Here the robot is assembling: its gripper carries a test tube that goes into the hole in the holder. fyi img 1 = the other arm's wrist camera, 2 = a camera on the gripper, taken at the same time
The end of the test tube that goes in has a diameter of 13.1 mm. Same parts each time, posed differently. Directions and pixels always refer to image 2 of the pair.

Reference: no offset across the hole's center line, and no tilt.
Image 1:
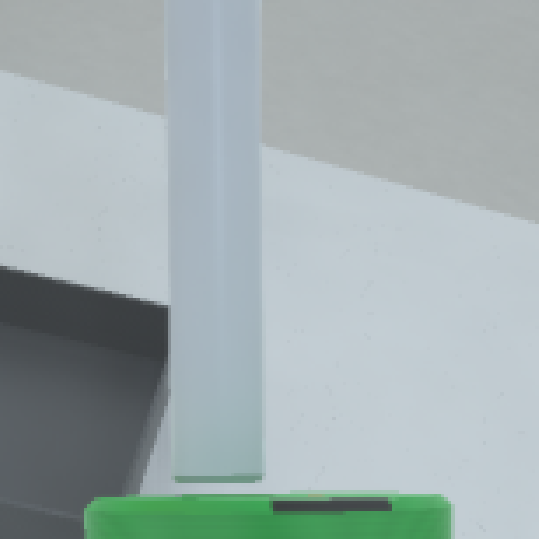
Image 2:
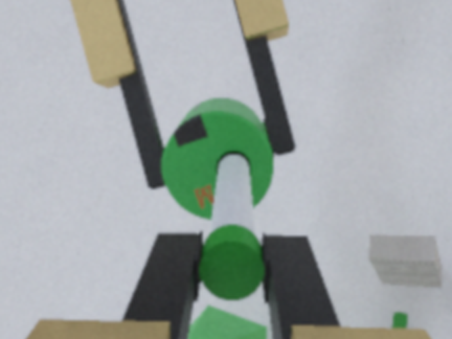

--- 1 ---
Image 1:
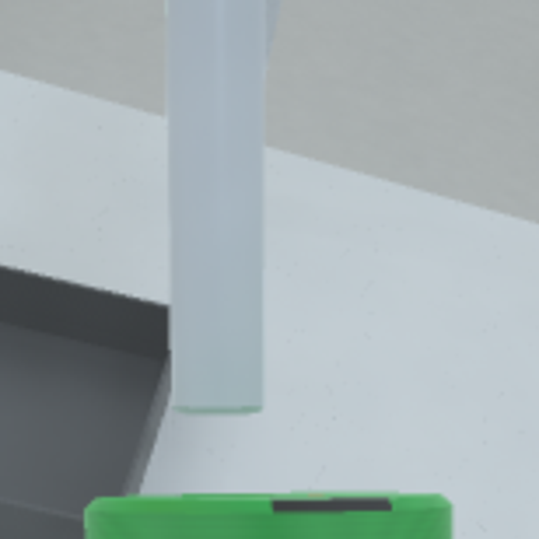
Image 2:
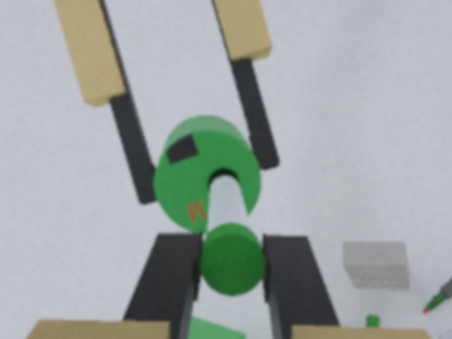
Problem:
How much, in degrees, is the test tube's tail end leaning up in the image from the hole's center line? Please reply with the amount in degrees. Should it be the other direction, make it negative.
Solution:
+5

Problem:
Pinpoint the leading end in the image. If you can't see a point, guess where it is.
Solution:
(225, 190)

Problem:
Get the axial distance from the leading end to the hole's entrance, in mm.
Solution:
11.7

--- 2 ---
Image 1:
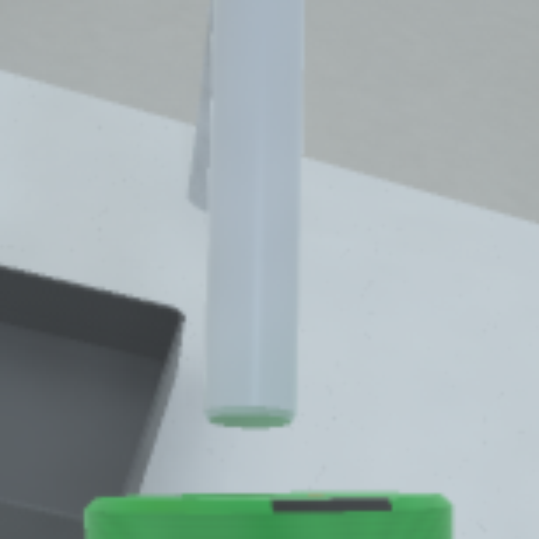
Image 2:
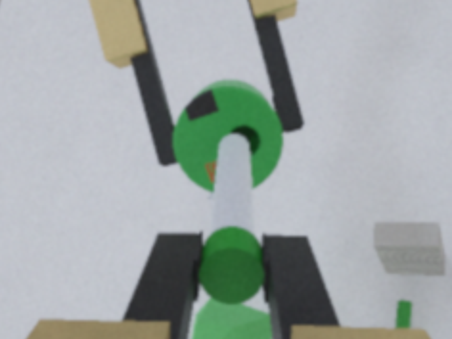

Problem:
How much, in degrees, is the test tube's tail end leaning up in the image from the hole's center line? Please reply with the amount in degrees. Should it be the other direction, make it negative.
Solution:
-7

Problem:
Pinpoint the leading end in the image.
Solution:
(234, 148)

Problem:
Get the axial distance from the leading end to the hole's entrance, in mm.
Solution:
10.4

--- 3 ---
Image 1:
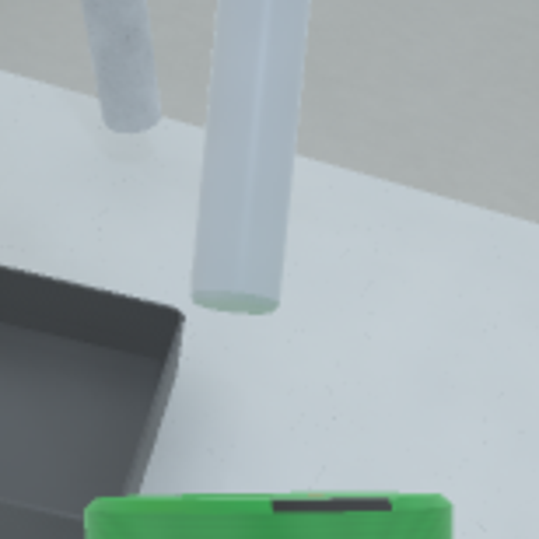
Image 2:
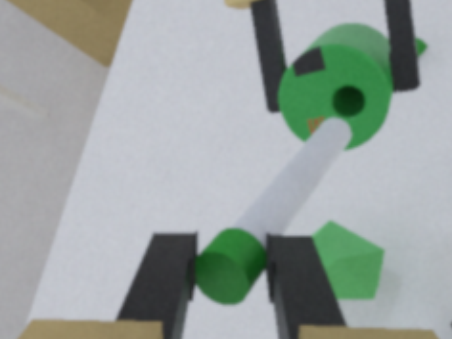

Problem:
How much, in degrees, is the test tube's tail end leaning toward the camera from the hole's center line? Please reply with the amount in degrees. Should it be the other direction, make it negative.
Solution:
-3

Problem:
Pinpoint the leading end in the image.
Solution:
(335, 132)

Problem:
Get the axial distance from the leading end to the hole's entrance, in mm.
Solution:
27.1

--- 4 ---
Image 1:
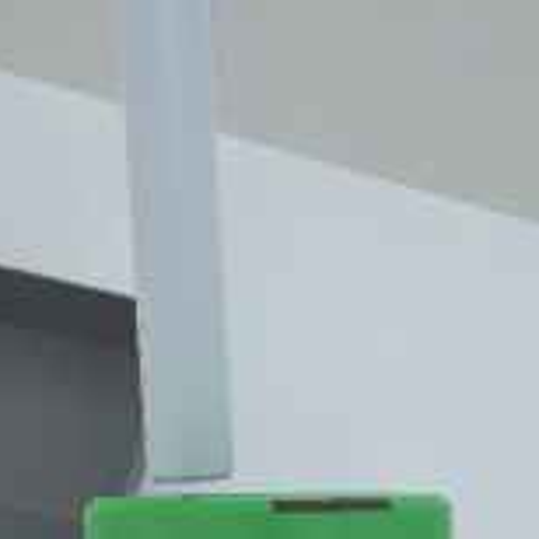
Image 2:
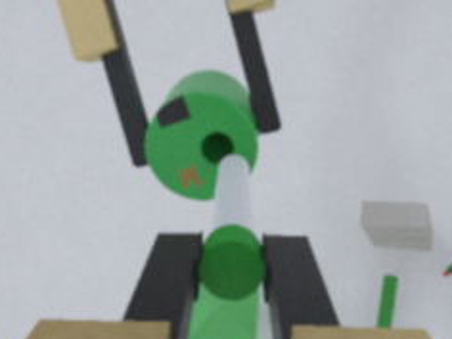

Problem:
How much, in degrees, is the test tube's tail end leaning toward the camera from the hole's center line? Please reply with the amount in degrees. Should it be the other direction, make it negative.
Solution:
+6

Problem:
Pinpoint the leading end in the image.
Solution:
(233, 168)

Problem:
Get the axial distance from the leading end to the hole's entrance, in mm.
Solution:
2.5
